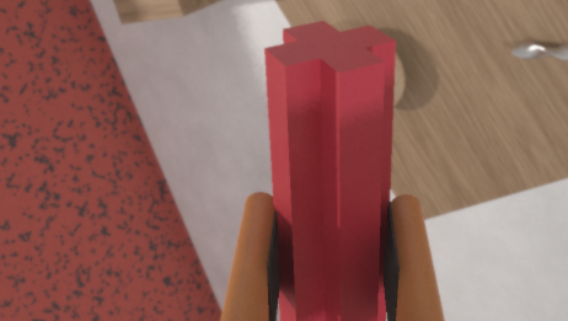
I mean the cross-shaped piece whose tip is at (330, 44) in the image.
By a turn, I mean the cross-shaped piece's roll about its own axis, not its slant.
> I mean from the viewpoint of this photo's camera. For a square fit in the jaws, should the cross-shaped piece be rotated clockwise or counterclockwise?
Clockwise
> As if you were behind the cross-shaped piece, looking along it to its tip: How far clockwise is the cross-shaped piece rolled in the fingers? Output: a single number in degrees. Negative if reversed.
28.8
